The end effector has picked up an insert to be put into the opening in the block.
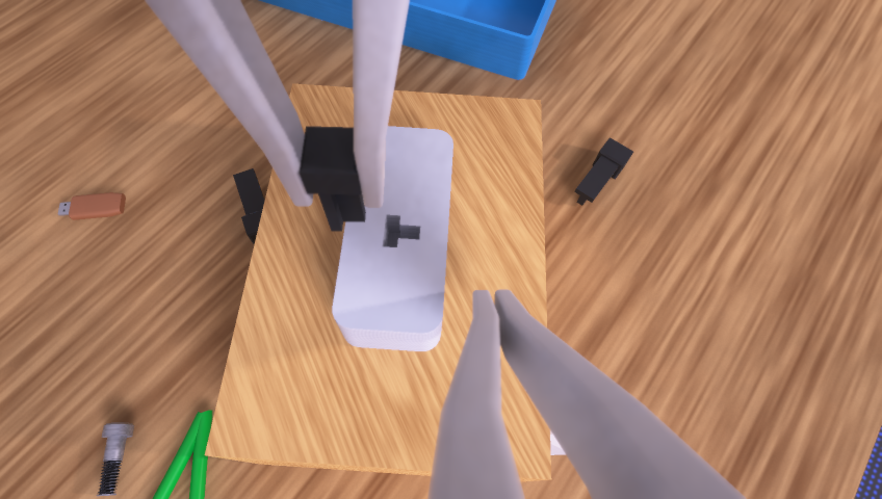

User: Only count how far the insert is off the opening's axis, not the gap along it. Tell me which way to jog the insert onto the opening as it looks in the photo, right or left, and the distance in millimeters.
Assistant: Right, 17.7 millimeters

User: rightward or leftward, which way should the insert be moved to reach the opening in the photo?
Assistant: rightward

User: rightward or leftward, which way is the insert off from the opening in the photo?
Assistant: leftward

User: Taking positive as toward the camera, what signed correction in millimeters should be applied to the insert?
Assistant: +5.9 mm

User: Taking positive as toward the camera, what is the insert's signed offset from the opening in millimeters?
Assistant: -5.9 mm
